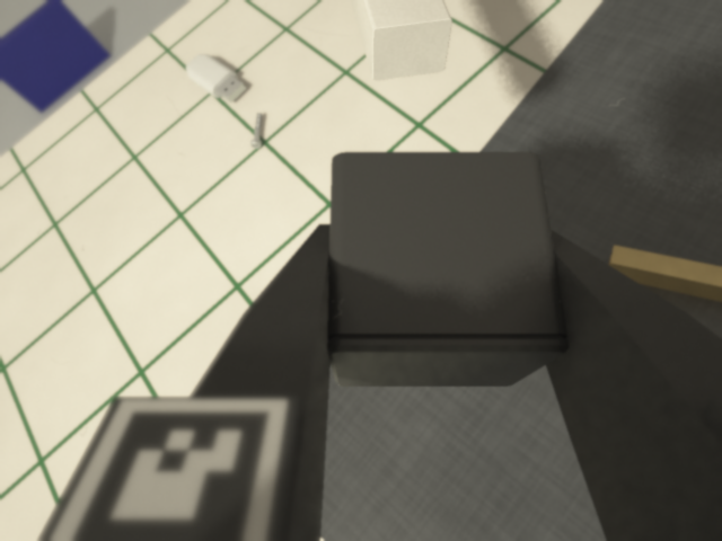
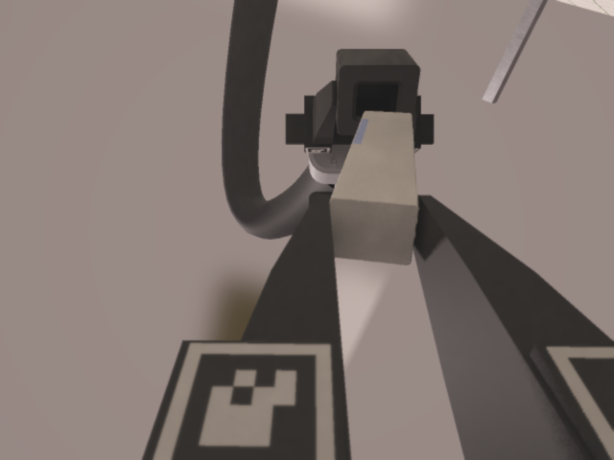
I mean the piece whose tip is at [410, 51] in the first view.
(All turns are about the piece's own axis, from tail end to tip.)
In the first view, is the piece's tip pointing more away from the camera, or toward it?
Toward
